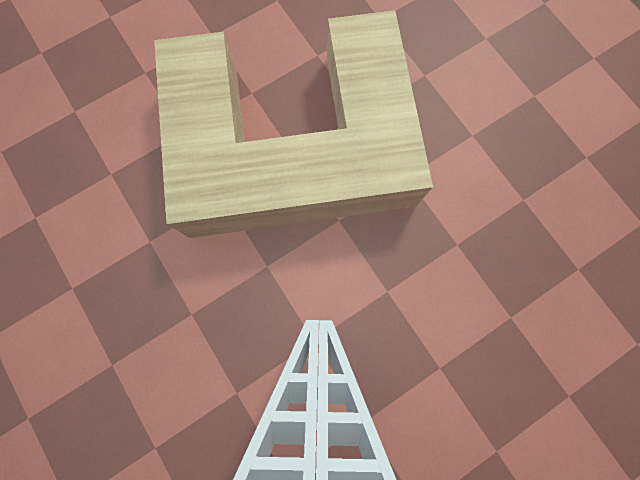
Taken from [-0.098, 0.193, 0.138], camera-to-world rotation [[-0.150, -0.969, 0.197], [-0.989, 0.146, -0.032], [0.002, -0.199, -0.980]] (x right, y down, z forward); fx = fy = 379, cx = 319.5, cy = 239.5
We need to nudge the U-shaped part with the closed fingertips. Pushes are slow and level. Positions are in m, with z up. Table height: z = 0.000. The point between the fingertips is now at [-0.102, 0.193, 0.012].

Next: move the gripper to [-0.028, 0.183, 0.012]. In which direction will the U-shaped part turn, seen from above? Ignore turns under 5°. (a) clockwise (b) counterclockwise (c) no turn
b
